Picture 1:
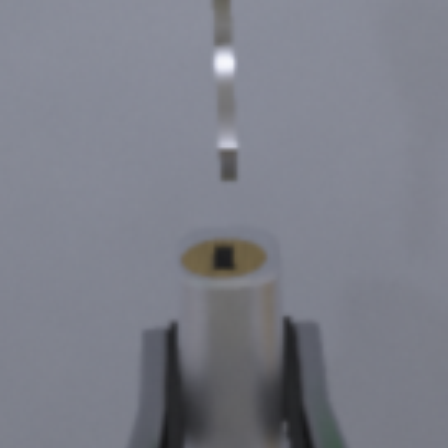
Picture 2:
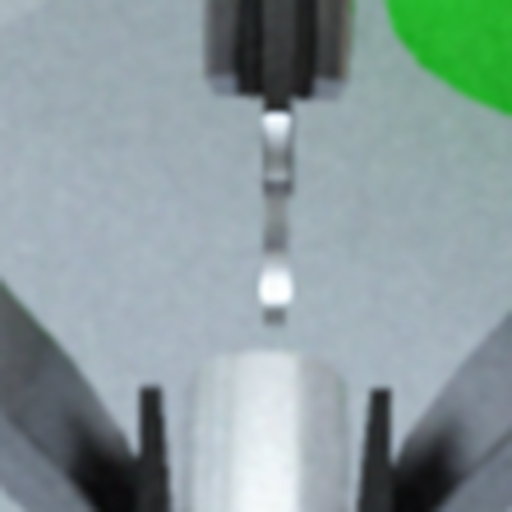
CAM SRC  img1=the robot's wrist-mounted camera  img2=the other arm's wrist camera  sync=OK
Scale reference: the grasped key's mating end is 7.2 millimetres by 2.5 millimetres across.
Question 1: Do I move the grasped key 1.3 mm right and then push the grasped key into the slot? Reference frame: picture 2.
Not yet. That move goes the wrong way. Shift the grasped key 1.3 mm left. Then push it straight in.

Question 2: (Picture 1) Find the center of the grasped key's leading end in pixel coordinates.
(229, 178)

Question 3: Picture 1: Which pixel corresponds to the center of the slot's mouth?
(223, 257)

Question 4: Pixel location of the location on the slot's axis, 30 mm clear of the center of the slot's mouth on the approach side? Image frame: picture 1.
(215, 73)

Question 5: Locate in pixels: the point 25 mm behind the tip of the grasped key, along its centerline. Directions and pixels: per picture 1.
(222, 15)

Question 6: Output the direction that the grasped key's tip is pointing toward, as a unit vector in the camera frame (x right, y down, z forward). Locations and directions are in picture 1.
[0.04, 0.94, 0.33]

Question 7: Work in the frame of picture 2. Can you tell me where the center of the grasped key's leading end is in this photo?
(274, 315)

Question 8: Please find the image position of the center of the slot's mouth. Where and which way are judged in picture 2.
(260, 410)

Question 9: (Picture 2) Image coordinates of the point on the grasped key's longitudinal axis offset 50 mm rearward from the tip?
(278, 35)

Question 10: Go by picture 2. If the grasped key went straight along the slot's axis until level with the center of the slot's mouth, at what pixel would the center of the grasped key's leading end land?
(273, 408)

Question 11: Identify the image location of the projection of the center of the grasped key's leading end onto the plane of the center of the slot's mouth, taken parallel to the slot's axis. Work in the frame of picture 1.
(232, 258)
